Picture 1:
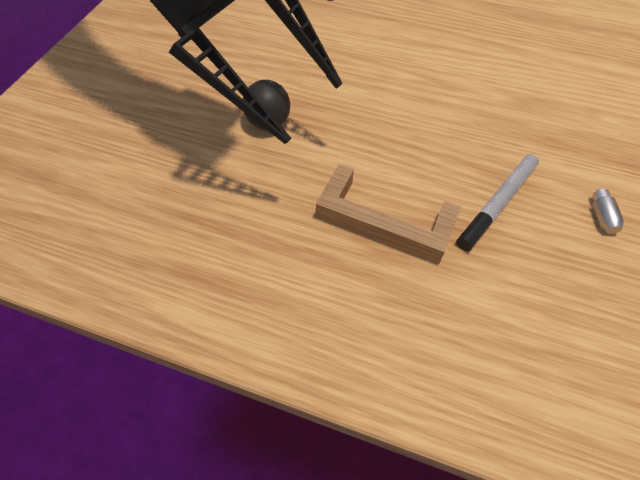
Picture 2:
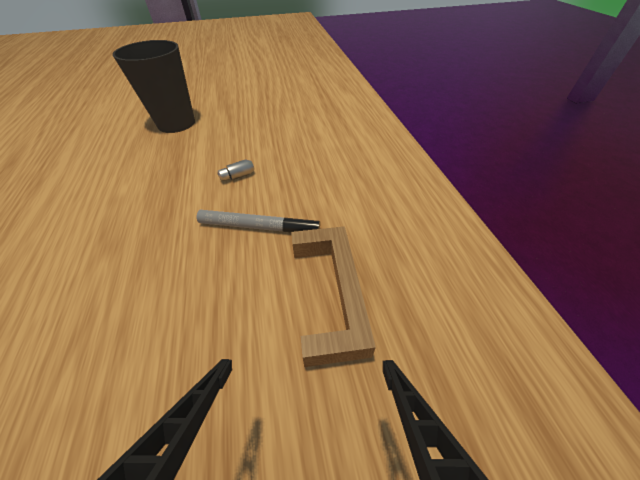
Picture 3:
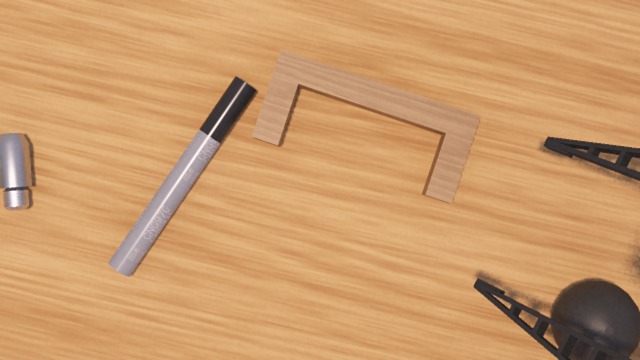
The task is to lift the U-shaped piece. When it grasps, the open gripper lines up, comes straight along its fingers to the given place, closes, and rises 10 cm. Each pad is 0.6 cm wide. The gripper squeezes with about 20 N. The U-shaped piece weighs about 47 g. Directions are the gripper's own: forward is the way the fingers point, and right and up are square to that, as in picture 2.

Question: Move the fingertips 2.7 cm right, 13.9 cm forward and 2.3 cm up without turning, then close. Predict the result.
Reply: It's held firmly, and lifts cleanly.

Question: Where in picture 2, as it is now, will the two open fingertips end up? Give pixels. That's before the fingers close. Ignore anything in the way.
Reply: (301, 261) and (382, 261)

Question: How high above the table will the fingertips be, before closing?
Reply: 1.2 cm
